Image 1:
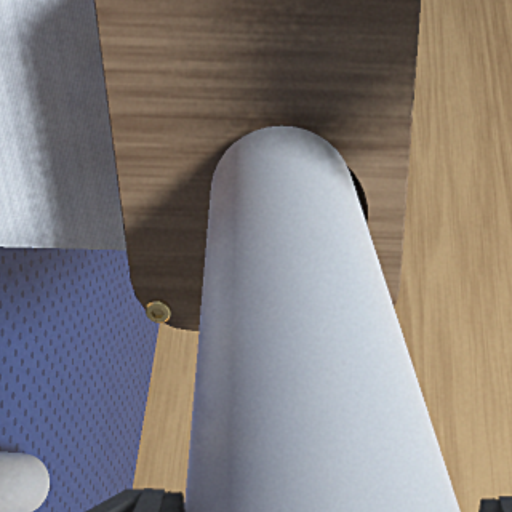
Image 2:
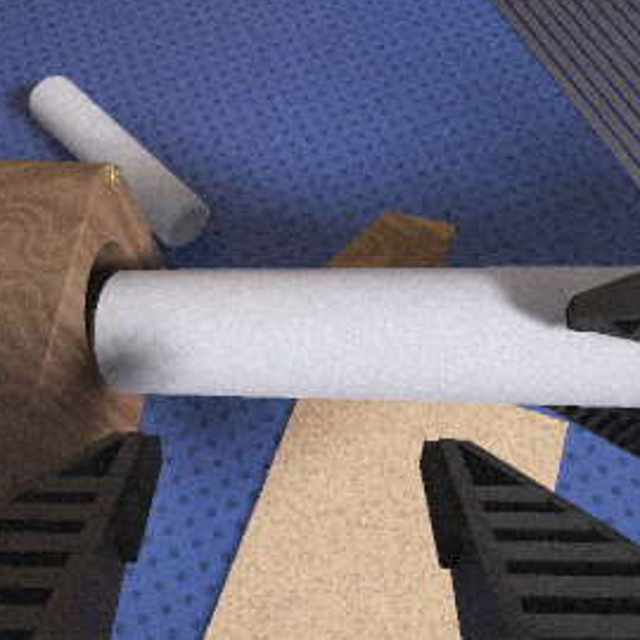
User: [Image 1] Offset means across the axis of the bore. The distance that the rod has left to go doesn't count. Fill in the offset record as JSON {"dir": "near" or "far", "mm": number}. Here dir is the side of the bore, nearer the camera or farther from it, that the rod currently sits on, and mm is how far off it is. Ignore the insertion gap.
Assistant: {"dir": "near", "mm": 4.5}
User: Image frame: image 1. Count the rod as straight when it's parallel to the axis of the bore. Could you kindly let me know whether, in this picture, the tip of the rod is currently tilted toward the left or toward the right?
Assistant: The tip is tilted toward the left.
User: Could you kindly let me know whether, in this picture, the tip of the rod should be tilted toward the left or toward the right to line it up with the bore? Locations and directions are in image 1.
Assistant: The tip should be tilted toward the right.
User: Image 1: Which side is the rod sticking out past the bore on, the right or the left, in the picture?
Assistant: left
